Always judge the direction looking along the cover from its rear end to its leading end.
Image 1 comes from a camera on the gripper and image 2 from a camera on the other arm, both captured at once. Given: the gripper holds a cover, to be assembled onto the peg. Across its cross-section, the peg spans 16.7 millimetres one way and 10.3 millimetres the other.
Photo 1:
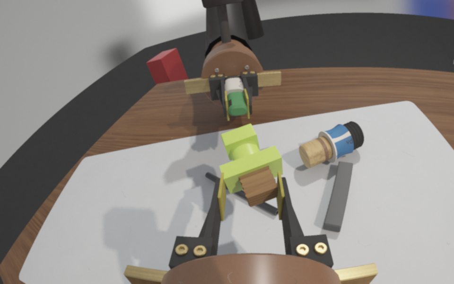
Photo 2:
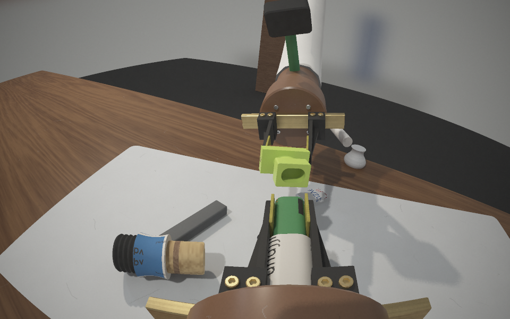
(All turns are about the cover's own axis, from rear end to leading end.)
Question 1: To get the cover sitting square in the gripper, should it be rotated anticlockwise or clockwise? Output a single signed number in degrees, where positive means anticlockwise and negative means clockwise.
-8.3
